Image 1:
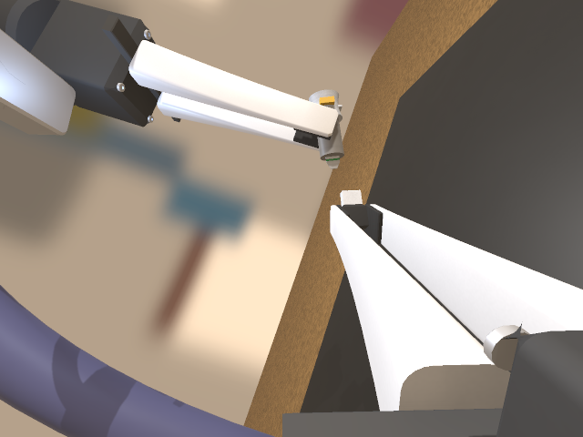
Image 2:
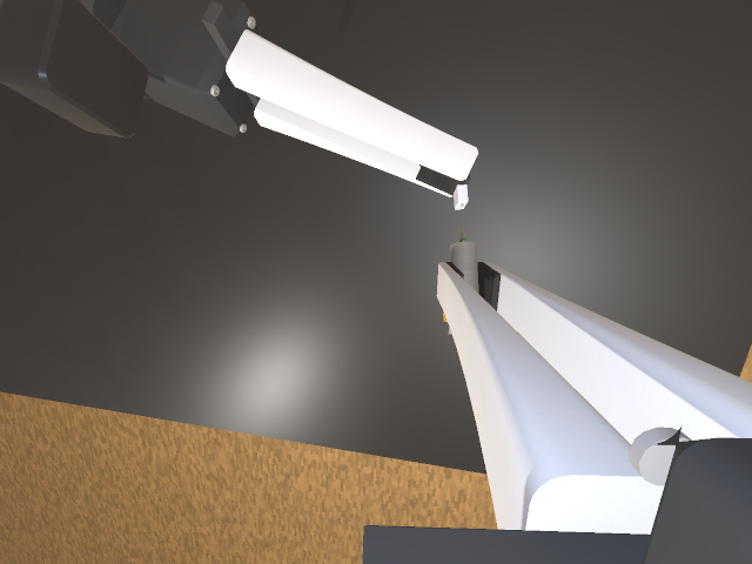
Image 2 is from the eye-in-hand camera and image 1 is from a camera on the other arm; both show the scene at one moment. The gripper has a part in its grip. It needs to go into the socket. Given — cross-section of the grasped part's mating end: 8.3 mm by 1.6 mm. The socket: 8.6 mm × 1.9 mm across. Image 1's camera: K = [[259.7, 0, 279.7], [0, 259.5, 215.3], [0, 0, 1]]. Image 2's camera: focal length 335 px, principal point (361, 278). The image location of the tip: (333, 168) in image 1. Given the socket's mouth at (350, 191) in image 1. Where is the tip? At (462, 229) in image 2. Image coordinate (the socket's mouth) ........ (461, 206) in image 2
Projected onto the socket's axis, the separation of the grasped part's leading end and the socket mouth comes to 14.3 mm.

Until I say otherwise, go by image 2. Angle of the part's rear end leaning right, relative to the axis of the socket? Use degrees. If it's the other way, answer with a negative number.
-2
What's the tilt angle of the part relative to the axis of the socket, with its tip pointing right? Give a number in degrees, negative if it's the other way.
2
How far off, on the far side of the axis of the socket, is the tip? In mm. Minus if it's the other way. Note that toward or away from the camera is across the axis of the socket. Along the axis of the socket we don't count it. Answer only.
-9.2
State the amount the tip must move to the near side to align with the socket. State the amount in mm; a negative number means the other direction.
-9.2
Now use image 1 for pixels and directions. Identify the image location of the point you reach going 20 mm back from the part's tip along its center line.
(329, 138)
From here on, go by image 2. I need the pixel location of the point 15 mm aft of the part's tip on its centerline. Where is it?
(463, 260)
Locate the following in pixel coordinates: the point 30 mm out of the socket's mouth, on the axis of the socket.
(465, 265)
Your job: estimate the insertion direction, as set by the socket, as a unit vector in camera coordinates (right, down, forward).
[-0.04, -0.99, 0.12]
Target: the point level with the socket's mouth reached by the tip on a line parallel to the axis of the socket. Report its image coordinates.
(460, 200)
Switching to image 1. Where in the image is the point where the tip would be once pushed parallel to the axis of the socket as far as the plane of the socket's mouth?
(336, 190)
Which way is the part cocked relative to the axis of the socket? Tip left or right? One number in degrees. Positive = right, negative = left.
2
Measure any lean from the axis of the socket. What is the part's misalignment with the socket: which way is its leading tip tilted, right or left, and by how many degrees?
Right, 2 degrees
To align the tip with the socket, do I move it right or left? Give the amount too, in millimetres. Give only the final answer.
Right, 7.9 mm
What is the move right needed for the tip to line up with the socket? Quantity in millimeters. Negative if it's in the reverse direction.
7.9
